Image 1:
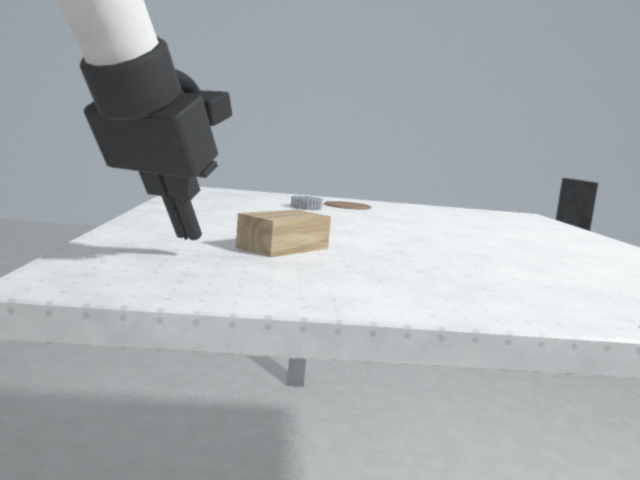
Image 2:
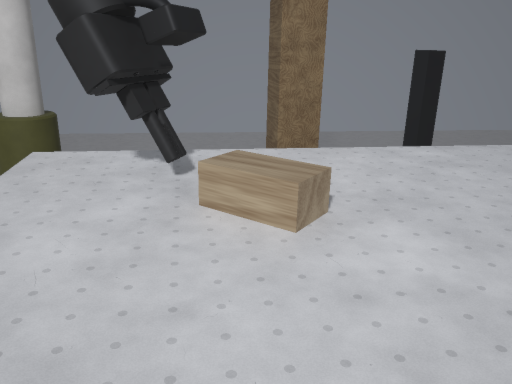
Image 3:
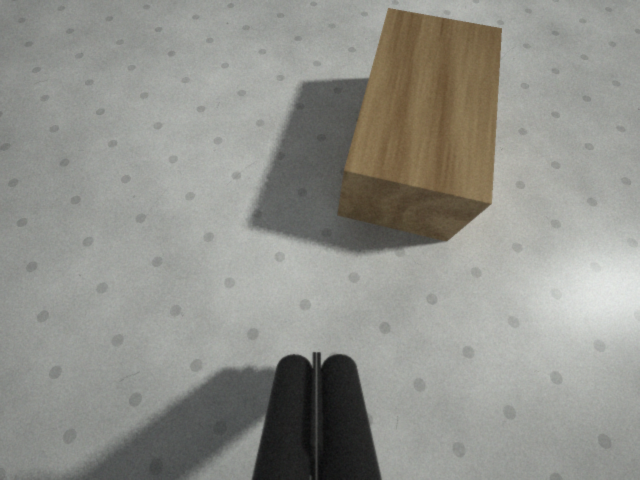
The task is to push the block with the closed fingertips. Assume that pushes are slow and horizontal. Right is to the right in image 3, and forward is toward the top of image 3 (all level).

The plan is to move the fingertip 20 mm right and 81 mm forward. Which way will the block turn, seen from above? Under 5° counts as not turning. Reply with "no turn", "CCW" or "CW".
CW

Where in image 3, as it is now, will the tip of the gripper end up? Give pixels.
[362, 167]

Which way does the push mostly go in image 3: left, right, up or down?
up

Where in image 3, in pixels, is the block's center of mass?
[417, 124]

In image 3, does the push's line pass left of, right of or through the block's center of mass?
Left of it

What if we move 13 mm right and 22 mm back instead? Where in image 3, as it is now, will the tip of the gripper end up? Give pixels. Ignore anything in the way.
[358, 447]

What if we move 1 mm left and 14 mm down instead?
[313, 368]
